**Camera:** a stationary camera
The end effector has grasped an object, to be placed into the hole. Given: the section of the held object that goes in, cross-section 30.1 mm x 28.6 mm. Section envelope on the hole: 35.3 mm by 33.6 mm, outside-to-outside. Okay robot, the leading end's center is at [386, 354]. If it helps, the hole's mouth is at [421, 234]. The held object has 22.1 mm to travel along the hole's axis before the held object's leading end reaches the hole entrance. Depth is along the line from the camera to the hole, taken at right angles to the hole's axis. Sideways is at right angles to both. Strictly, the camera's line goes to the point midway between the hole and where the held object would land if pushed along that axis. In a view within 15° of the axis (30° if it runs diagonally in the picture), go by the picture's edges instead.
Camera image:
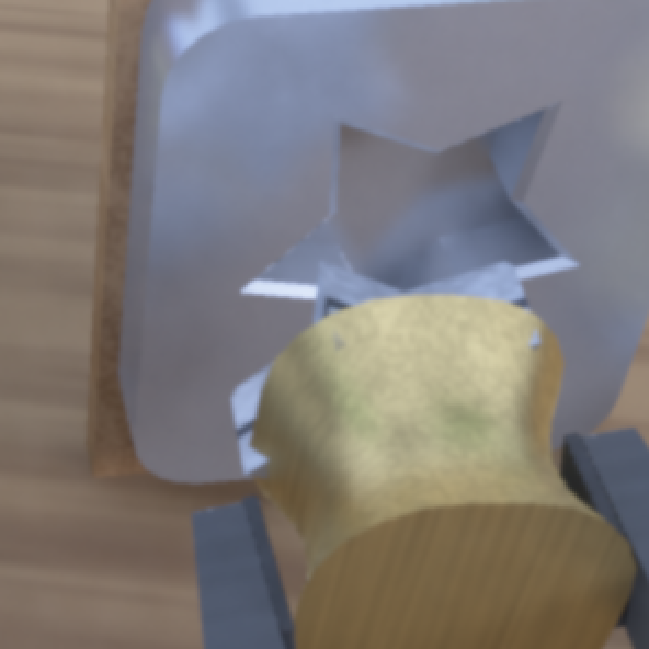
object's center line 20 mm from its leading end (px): [425, 505]
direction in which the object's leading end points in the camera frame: [-0.04, -0.75, 0.66]
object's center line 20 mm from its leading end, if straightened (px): [442, 503]
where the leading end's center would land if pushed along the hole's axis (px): [333, 213]
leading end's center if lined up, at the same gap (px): [479, 374]
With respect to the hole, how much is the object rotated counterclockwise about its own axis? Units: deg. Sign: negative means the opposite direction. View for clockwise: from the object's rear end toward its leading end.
-2
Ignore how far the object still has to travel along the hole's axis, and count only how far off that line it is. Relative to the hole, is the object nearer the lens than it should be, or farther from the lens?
Nearer
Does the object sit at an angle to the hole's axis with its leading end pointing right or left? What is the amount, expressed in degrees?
right, 4°
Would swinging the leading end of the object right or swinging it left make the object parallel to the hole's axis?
left
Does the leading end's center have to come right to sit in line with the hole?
yes
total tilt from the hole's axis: 4°
